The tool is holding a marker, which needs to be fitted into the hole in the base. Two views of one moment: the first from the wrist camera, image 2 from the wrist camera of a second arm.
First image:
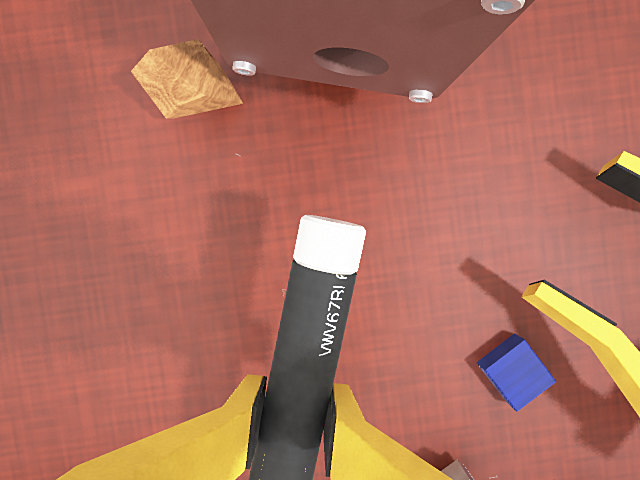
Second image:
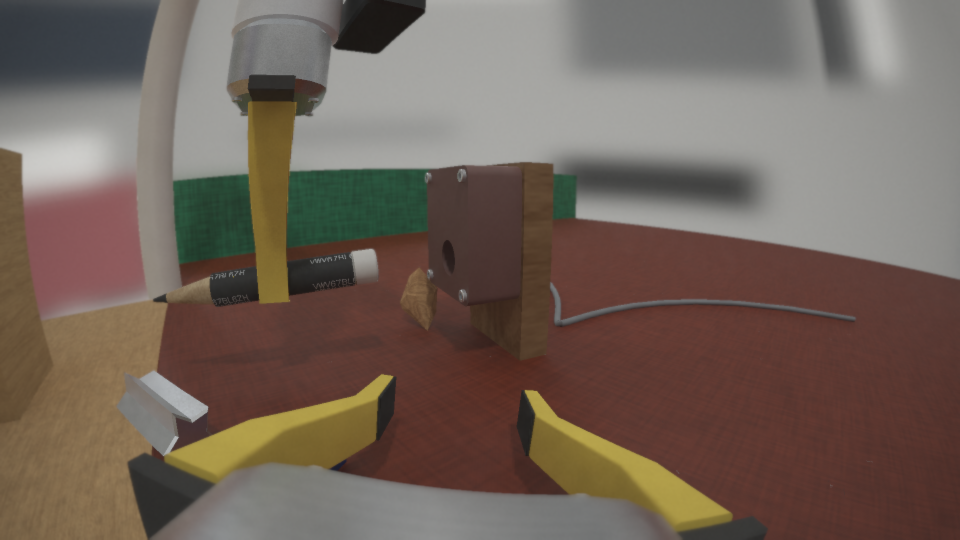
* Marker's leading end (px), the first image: (334, 220)
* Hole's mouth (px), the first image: (350, 62)
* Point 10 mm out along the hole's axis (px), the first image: (344, 101)
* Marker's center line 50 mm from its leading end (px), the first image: (297, 398)
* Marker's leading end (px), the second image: (376, 265)
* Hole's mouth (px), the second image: (448, 257)
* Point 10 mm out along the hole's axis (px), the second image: (431, 259)
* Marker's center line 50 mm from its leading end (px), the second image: (282, 279)
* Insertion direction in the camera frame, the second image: [0.90, -0.09, 0.42]
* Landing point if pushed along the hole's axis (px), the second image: (449, 258)
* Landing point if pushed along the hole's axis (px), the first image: (358, 64)

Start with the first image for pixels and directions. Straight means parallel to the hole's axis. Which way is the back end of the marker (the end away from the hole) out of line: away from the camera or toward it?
Away from the camera

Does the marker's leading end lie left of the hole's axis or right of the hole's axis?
Right

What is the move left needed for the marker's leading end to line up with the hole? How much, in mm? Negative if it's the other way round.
+2.0

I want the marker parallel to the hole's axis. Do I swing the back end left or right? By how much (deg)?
Right, 3°
